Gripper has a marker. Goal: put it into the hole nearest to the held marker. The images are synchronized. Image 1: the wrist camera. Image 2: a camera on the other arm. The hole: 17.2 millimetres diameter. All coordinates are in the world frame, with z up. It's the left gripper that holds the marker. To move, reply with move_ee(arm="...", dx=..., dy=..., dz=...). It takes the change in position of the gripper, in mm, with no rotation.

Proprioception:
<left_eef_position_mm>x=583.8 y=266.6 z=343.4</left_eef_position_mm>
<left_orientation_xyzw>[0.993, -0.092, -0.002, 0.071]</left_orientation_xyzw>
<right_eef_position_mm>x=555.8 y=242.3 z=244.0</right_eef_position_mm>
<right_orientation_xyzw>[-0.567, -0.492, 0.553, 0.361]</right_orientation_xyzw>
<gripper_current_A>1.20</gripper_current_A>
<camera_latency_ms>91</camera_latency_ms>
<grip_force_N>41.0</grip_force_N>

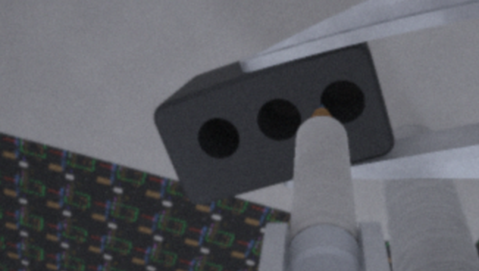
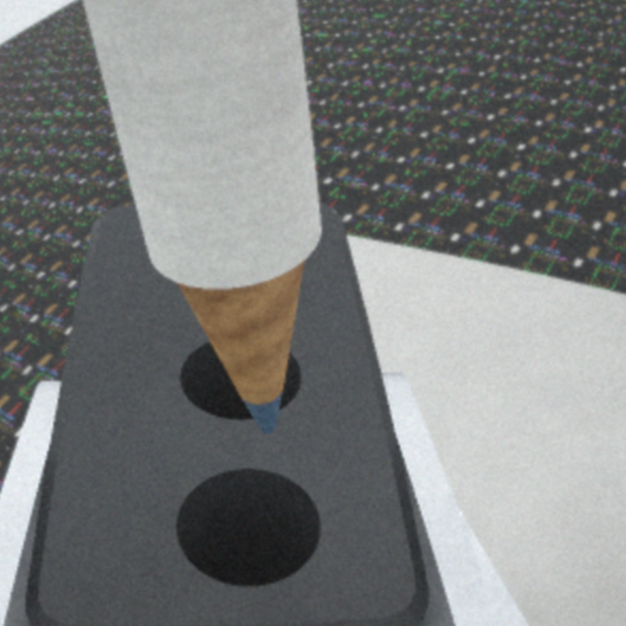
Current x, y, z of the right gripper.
x=555.8 y=242.3 z=244.0

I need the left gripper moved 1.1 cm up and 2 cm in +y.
move_ee(arm="left", dx=0.0, dy=20.0, dz=11.0)
